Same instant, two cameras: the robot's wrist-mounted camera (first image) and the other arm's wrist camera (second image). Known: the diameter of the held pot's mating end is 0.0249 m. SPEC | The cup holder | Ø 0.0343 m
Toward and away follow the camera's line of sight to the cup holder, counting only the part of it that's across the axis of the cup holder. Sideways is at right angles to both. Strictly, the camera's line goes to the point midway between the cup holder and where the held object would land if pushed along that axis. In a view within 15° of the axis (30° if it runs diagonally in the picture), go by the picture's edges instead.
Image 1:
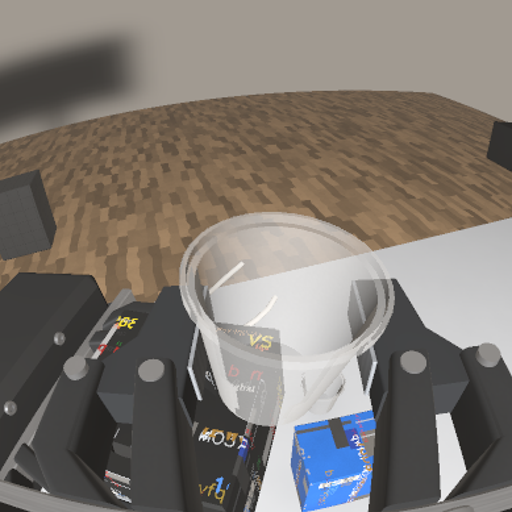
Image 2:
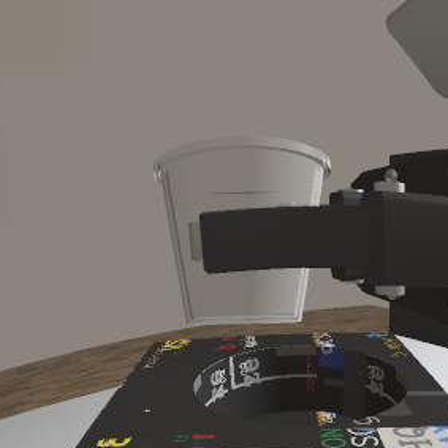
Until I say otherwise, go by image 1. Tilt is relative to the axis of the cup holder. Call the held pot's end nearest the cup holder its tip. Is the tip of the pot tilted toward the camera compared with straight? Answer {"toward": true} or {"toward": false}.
{"toward": false}
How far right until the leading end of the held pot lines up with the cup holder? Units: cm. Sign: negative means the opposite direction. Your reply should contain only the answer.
-2.94
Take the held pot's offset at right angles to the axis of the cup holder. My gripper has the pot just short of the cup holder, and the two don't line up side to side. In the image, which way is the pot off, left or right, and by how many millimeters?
Right, 29.4 mm
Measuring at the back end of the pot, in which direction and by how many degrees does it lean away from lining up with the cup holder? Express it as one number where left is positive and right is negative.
-8.2°
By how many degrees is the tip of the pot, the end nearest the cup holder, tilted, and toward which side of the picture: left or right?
8.2° to the left
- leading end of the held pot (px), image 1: [268, 380]
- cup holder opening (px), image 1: [151, 399]
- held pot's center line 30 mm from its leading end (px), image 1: [285, 293]
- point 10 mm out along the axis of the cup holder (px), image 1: [138, 376]
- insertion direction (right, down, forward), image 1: [0.08, 0.80, 0.59]
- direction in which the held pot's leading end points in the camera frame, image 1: [-0.11, 0.75, 0.65]
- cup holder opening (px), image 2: [300, 376]
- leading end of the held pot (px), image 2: [243, 321]
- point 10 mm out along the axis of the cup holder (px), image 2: [299, 316]
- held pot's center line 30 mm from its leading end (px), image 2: [242, 188]
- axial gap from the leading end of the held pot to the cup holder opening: 0.26 cm
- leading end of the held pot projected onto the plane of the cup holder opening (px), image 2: [244, 332]
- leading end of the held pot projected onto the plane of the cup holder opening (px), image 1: [269, 386]
